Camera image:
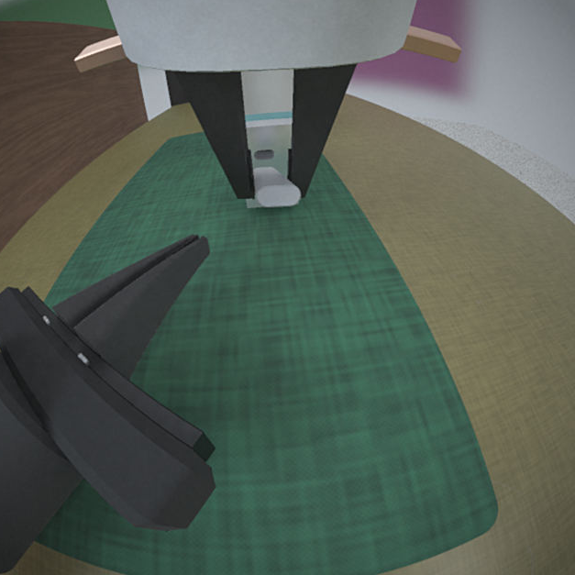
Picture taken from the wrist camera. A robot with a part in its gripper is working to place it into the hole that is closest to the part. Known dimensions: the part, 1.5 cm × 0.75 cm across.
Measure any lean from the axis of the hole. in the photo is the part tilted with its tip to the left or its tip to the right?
left
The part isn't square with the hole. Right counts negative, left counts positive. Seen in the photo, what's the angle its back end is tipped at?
-3°
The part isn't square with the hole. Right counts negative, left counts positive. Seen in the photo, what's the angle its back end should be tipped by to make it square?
3°
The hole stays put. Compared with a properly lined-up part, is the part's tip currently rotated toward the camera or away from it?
The tip is rotated 16° away from the camera.
